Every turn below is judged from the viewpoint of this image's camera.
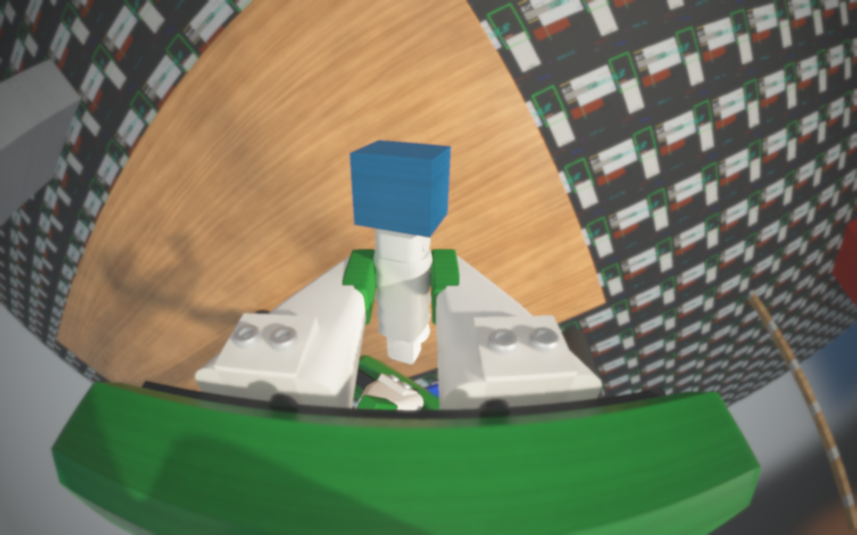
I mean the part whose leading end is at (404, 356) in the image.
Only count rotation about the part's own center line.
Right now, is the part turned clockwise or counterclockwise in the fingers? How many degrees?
clockwise, 20°

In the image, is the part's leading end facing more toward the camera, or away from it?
away
